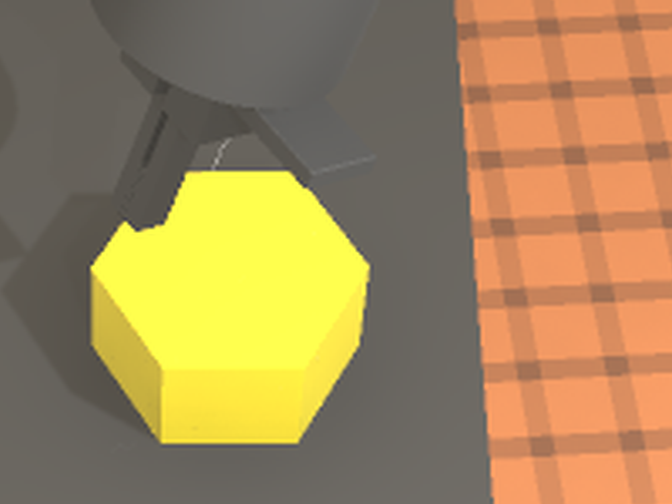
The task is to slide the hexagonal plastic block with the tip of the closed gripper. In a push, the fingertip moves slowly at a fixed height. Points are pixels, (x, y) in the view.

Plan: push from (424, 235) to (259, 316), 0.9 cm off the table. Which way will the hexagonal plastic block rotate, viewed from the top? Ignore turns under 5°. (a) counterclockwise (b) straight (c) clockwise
b

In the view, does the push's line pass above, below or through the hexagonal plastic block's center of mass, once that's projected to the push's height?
Through it

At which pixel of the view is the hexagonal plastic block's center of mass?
(228, 307)

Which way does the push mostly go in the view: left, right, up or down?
left
